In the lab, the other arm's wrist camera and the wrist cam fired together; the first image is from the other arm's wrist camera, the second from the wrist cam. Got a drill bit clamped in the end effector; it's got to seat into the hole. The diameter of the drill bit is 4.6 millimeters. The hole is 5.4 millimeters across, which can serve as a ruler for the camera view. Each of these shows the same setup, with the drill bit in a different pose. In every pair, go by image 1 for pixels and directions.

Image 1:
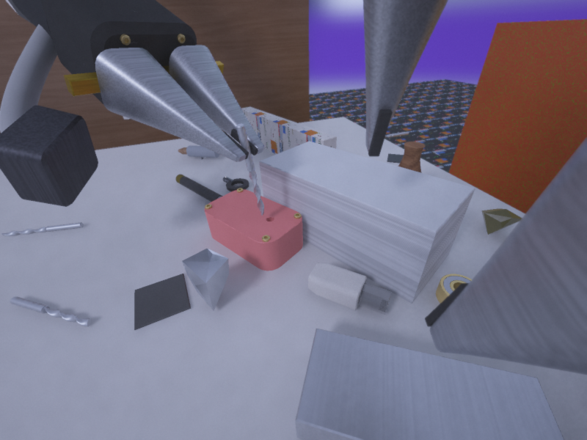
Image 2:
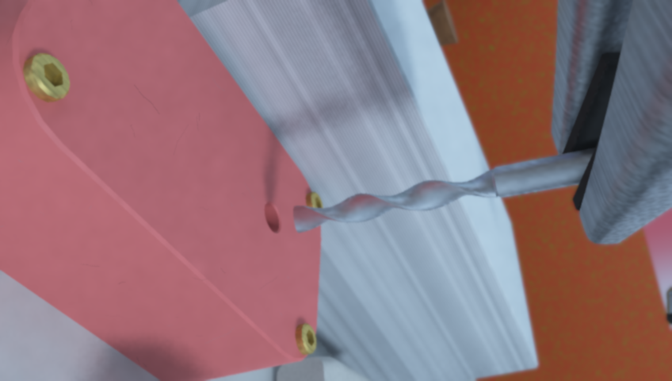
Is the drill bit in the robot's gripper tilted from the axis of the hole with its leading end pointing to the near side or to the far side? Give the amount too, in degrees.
far side, 5°
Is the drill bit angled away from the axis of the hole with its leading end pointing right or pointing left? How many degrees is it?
right, 5°
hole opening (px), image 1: (270, 219)
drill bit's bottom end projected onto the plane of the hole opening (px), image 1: (263, 220)
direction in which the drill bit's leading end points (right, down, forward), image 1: [0.12, 0.75, 0.65]
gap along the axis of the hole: 6.3 mm

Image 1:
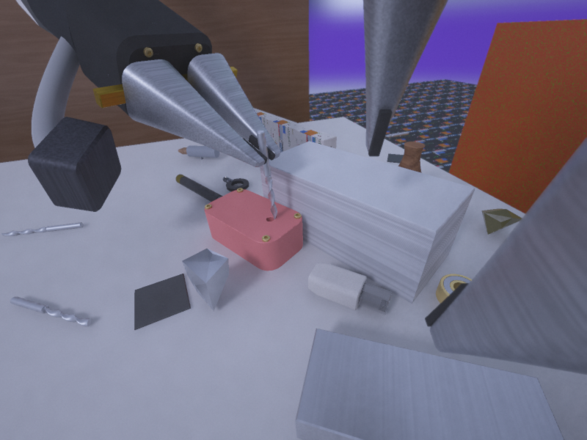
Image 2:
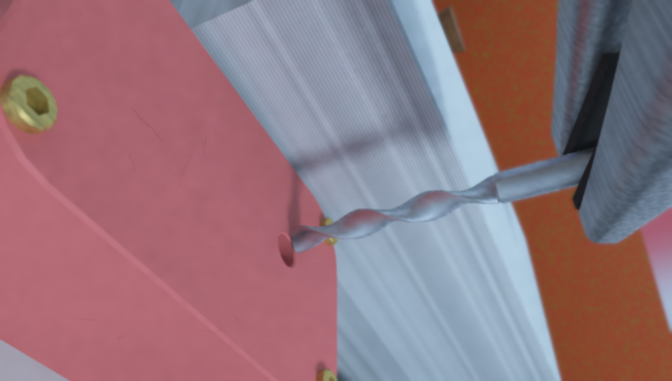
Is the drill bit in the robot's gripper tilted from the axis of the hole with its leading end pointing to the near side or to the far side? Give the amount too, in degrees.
far side, 2°
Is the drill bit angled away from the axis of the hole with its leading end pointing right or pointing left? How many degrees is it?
right, 3°
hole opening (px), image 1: (270, 219)
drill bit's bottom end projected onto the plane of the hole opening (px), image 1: (275, 217)
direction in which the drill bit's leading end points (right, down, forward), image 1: [0.09, 0.78, 0.62]
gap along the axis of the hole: 0.3 mm

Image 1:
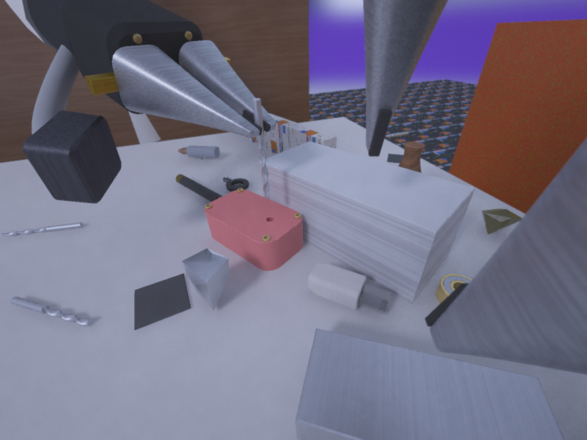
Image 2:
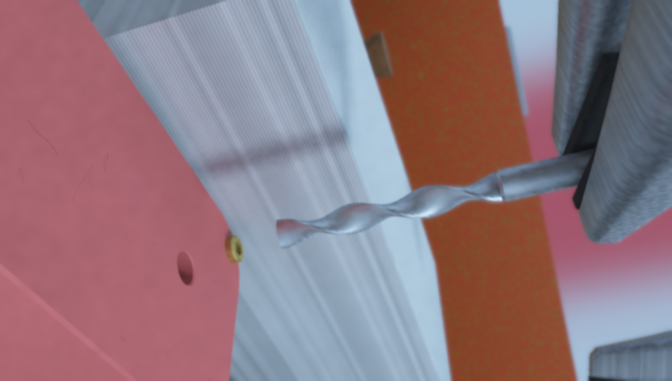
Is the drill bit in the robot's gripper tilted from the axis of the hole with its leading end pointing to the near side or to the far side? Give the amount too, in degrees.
0°
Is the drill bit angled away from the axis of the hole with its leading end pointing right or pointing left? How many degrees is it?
0°
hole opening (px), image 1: (270, 219)
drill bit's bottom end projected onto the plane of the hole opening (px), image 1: (269, 217)
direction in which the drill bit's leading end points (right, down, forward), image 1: [0.04, 0.81, 0.58]
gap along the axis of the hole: 16.5 mm
